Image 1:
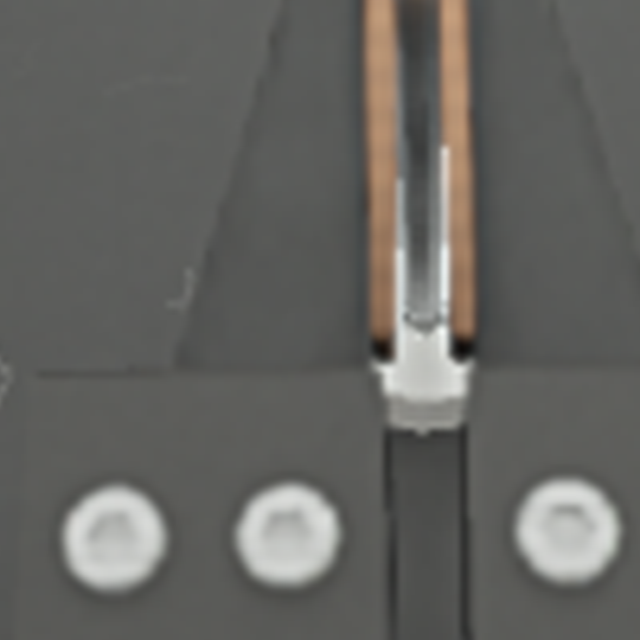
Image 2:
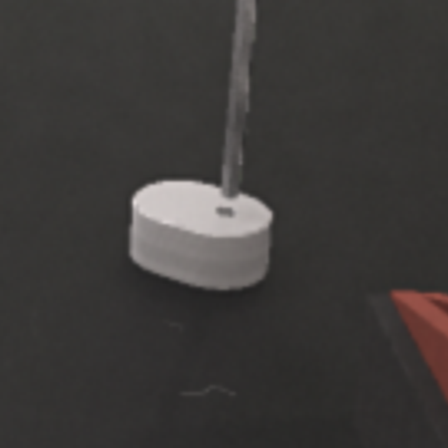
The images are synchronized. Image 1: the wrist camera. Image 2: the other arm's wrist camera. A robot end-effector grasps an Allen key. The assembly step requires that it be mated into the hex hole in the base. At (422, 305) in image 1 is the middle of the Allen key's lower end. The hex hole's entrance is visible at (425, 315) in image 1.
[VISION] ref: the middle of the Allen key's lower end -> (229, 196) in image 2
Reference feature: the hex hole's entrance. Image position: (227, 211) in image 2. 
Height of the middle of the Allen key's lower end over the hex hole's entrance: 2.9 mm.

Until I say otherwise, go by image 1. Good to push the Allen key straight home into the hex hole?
No. Turn the Allen key 15° clockwise, as seen from its tail end. Then push it straight in.
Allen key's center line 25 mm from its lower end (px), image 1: (419, 194)
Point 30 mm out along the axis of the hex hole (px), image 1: (422, 182)
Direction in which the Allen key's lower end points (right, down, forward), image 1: [0.02, 0.42, 0.91]
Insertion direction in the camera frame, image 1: [0.02, 0.42, 0.91]
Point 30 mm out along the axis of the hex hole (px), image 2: (242, 35)
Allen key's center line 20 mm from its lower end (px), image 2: (240, 79)
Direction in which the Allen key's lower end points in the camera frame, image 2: [-0.02, 0.93, 0.37]
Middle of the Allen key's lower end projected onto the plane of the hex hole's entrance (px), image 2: (227, 212)
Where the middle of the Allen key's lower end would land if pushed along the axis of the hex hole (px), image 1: (422, 317)
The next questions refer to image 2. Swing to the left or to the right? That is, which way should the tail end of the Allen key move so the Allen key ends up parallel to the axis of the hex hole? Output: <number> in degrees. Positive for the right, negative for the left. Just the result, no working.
0
